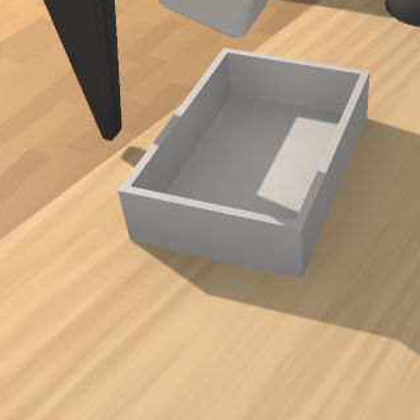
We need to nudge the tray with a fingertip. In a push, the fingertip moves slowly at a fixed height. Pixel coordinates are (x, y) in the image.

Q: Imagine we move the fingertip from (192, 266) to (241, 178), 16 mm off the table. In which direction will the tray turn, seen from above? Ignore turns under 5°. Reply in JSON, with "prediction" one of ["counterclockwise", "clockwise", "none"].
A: {"prediction": "none"}
